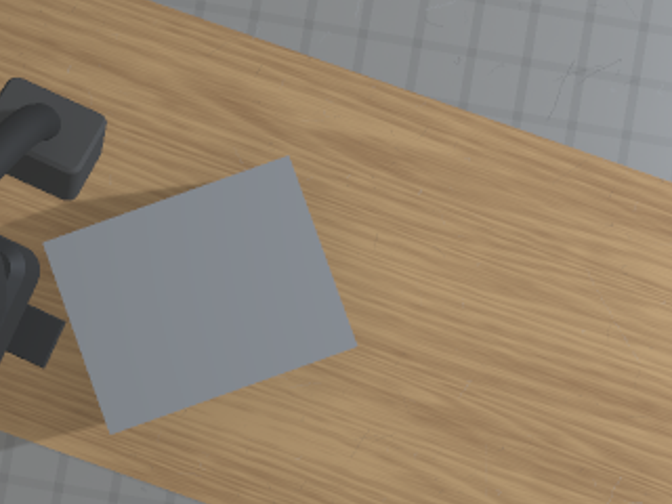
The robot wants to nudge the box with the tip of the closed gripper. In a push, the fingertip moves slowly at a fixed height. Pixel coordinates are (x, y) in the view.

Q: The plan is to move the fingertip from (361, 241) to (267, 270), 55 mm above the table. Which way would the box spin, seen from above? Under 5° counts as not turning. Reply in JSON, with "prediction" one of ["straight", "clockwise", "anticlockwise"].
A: {"prediction": "straight"}
